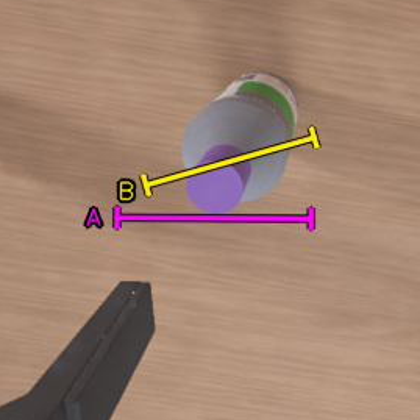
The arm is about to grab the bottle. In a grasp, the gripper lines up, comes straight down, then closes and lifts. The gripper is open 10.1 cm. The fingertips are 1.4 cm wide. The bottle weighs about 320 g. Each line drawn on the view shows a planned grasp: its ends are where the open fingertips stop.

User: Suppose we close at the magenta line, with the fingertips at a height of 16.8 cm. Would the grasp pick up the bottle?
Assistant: No.
